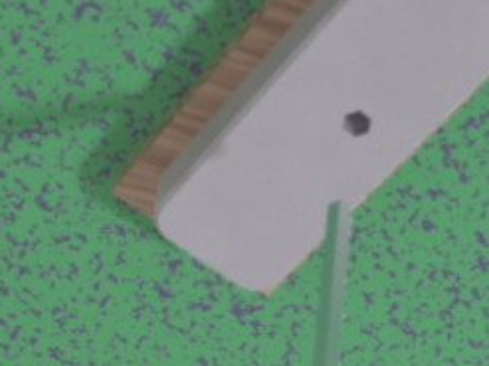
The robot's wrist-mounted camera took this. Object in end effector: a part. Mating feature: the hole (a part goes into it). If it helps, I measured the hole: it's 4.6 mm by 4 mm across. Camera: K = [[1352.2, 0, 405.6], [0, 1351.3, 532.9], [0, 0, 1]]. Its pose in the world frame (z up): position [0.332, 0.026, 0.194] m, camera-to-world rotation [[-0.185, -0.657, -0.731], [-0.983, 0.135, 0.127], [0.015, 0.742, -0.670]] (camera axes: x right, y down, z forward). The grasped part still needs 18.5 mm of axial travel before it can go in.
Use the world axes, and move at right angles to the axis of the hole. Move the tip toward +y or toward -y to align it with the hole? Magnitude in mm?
2.7 mm -y
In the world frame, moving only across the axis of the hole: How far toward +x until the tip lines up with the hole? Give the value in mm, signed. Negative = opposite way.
1.7
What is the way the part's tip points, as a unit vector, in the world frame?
[0.14, -0.08, -0.99]
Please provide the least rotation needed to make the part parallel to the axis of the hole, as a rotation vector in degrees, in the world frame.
[4, 8, 0]
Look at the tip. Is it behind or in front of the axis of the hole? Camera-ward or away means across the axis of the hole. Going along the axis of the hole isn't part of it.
behind
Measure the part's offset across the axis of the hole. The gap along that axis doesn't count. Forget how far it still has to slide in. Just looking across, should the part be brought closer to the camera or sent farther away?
closer
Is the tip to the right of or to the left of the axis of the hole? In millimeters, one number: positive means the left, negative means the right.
2.2
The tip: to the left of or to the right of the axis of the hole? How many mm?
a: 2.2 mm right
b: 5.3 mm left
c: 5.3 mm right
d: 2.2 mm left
d
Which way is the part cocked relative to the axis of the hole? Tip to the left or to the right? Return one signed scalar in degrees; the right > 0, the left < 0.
2
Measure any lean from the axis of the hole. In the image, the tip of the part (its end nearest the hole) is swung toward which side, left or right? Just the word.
right
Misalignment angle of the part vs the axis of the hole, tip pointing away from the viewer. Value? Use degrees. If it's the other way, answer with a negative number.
-9
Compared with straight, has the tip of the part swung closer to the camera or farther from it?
closer
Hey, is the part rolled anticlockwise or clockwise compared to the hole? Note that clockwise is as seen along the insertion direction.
anticlockwise
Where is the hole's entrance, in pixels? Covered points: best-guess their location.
(357,123)
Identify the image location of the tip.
(339,209)
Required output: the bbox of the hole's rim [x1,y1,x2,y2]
[342, 110, 371, 136]
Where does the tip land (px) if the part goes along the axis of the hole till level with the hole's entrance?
(342,137)
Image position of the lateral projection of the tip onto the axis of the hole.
(355,195)
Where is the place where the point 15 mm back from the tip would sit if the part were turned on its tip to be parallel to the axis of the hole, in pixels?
(337,274)
